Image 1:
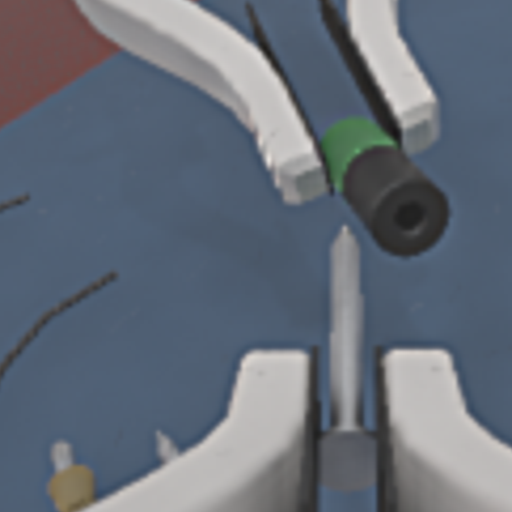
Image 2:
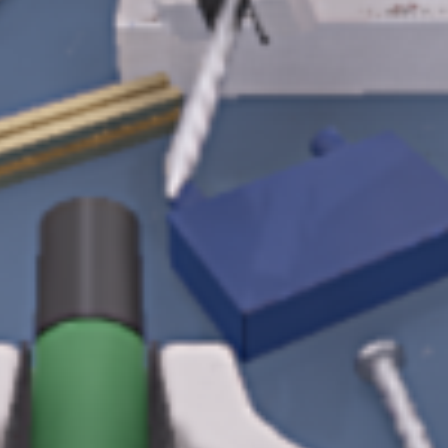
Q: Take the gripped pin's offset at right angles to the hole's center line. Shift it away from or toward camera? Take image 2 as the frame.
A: Away

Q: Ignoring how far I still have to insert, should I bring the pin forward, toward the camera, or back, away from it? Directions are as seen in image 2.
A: I should bring it back.

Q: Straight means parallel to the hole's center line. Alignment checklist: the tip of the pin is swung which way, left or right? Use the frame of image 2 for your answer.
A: left

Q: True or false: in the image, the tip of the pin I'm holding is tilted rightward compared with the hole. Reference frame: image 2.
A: False

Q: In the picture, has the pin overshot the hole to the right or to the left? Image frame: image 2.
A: It has overshot to the right.

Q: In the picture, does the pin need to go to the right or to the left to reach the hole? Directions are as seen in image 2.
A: It needs to go to the left.

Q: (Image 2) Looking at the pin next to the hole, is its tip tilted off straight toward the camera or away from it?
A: Its tip is tilted off toward the camera.
